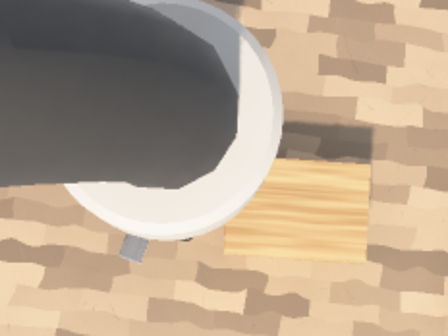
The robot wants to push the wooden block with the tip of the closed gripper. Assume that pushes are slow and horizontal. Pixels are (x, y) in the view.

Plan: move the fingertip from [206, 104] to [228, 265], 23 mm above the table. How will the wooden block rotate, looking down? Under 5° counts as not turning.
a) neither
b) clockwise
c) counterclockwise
c
